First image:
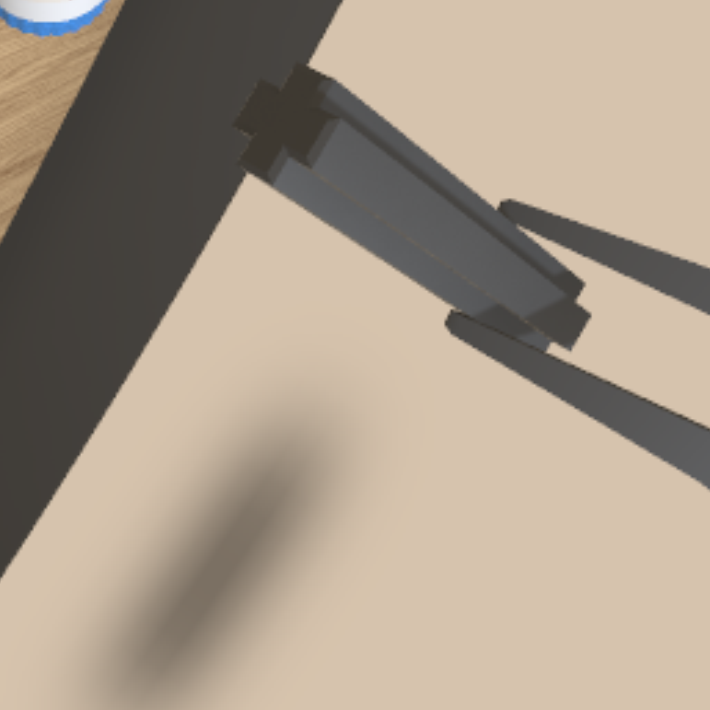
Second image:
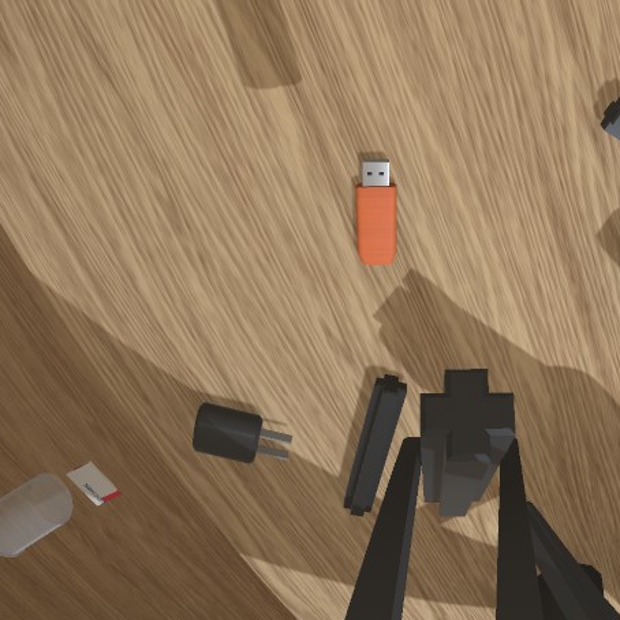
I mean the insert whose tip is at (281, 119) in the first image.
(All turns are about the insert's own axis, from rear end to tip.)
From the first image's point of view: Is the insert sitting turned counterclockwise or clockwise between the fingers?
Clockwise
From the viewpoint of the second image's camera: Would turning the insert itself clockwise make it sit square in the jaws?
Yes
